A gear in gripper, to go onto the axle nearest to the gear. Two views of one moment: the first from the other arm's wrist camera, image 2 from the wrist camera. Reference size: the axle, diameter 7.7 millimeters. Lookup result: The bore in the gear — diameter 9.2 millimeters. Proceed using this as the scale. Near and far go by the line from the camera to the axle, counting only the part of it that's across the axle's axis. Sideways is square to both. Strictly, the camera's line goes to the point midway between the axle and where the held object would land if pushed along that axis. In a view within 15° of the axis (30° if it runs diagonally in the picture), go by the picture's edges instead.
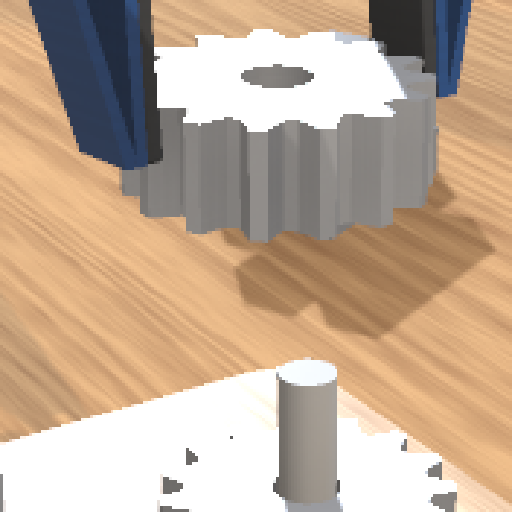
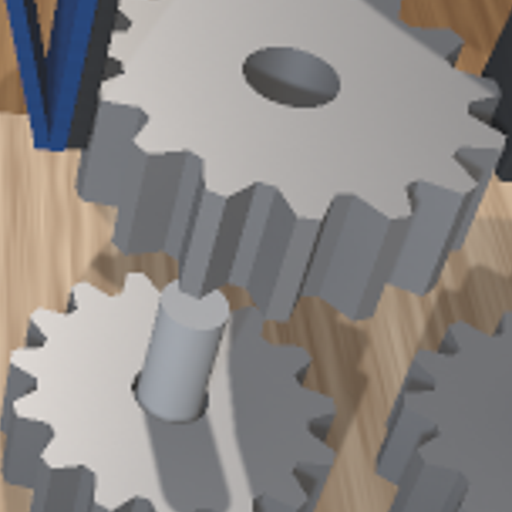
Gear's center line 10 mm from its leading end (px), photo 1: [277, 105]
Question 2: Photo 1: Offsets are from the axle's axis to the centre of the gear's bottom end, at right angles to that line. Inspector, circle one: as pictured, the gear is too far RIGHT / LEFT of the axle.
Left
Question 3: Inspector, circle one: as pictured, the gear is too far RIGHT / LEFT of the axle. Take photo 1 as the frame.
Left
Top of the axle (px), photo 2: [195, 303]
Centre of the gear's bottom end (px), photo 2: [261, 176]
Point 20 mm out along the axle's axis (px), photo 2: [229, 180]
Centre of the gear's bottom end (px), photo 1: [277, 181]
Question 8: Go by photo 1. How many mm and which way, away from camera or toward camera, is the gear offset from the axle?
3 mm away from the camera.
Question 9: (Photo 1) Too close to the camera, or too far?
Too far.
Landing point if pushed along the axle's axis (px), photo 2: [215, 334]
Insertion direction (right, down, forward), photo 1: [-0.01, 0.94, 0.35]
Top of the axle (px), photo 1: [308, 372]
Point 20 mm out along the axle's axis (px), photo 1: [308, 227]
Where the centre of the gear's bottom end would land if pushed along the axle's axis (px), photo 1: [277, 363]
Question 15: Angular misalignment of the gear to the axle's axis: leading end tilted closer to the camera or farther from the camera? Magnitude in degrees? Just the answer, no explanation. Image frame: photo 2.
0°
